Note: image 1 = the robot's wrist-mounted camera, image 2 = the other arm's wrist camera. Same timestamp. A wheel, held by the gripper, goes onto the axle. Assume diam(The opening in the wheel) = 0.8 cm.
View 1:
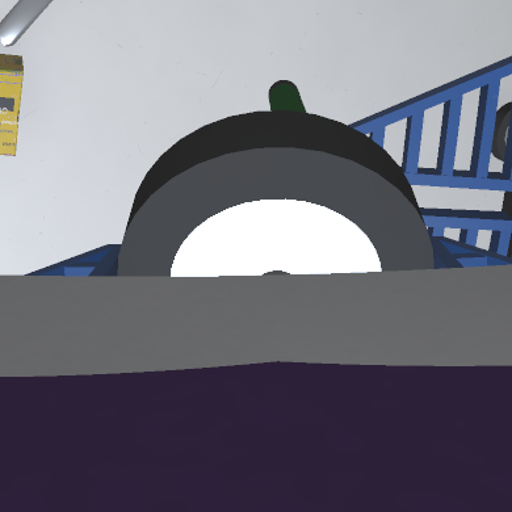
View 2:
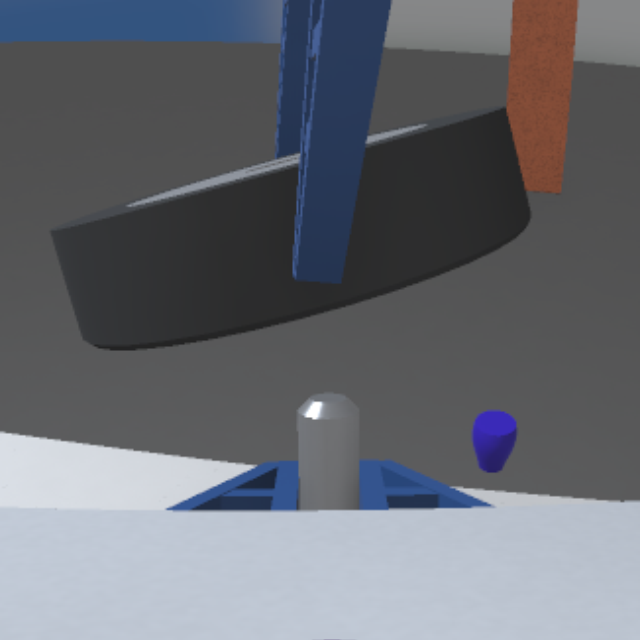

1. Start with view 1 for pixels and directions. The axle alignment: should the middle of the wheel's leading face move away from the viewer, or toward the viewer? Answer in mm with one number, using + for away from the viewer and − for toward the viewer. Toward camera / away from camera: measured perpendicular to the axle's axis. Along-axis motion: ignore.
-0.6

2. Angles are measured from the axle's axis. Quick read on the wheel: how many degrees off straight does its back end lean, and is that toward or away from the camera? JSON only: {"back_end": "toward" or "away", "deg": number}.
{"back_end": "away", "deg": 14}

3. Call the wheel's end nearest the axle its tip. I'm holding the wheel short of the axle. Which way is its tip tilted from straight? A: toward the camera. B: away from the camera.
A

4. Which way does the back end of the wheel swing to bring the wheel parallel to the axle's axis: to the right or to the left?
Right

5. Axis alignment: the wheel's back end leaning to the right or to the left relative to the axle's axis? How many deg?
3° left
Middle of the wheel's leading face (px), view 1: [274, 240]
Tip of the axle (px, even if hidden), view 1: [312, 207]
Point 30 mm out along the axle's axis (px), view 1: [327, 267]
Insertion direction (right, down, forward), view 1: [-0.01, -0.27, 0.96]
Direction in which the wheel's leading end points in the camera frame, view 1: [-0.01, -0.50, 0.87]
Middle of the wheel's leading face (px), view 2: [306, 274]
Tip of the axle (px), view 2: [328, 398]
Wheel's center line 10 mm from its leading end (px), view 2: [284, 194]
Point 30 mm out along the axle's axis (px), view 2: [325, 134]
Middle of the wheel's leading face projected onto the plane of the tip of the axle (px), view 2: [307, 380]
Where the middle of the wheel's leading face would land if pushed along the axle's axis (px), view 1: [272, 216]

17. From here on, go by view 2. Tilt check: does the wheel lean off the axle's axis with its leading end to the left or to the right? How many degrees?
14° right

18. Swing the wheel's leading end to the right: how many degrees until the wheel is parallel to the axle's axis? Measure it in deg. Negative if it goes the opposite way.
-14
